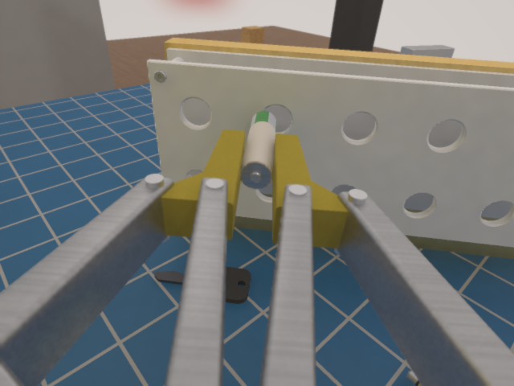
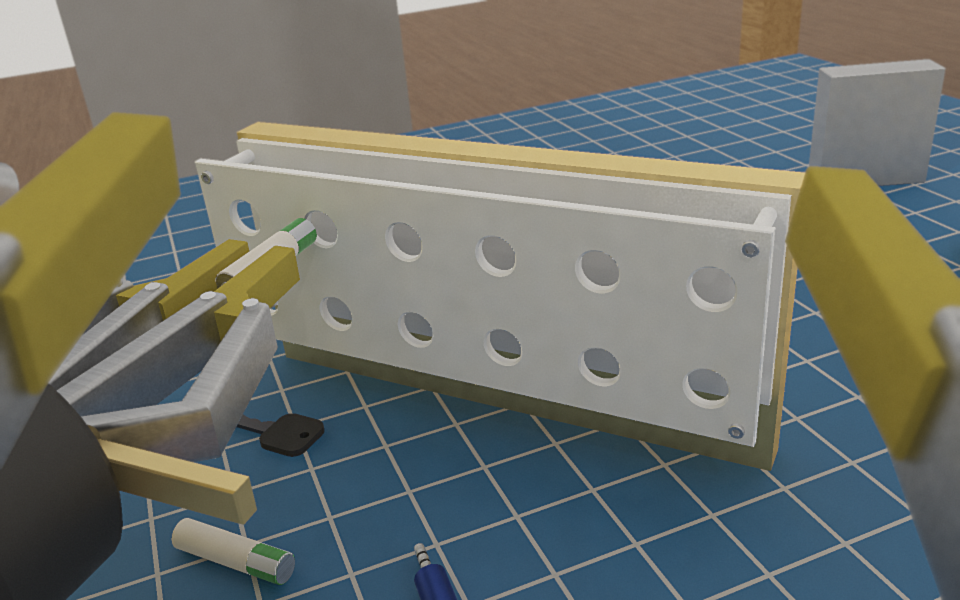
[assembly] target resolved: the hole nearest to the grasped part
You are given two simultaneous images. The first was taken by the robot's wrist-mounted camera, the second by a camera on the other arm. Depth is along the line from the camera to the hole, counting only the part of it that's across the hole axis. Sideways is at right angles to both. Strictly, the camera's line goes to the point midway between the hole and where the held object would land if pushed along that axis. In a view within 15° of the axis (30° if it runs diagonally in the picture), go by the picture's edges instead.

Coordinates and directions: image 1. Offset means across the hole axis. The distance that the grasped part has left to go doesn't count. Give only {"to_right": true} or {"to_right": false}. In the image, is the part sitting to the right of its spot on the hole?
{"to_right": false}

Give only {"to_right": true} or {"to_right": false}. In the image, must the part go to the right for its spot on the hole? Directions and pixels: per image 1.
{"to_right": true}

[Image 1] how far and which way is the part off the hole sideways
5 mm left

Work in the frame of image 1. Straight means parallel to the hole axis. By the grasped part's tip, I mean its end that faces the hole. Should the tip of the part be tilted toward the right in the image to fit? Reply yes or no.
yes

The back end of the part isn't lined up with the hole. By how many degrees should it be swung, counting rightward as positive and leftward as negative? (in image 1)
-2°

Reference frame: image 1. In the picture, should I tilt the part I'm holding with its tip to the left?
No
